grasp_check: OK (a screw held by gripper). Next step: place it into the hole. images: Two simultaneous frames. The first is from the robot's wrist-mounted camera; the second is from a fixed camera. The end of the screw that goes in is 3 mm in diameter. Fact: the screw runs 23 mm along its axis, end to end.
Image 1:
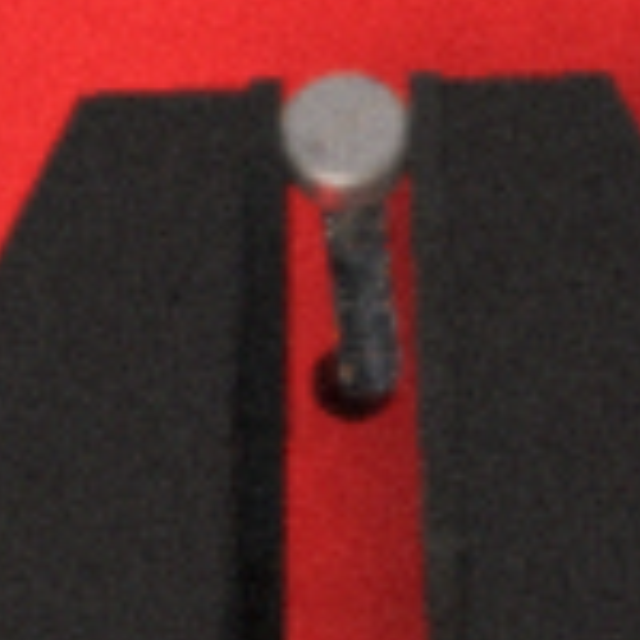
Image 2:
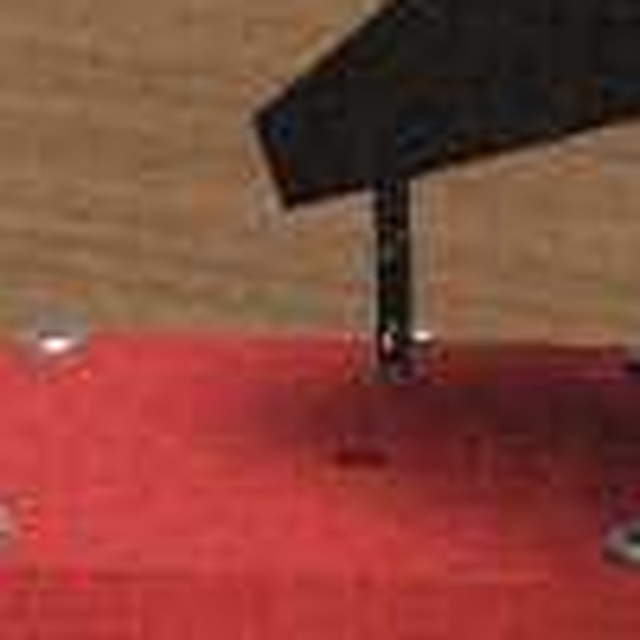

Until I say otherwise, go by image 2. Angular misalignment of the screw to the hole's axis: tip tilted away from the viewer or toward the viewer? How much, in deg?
Toward, 1 degree

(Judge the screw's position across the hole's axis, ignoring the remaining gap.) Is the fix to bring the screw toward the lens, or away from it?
Away from the lens, 1.2 mm.

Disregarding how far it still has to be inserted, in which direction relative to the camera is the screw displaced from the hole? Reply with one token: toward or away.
toward
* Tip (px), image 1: (370, 370)
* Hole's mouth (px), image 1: (354, 381)
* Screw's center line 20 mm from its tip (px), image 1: (347, 154)
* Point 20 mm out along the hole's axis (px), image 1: (339, 188)
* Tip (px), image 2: (395, 378)
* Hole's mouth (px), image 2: (359, 458)
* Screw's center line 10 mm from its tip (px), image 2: (392, 247)
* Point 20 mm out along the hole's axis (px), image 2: (364, 200)
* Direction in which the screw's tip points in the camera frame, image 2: [0.07, 0.88, 0.46]
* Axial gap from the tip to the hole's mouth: 6.8 mm
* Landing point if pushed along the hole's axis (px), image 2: (394, 464)
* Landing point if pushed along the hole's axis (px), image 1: (374, 431)

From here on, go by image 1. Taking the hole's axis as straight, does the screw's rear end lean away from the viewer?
Yes
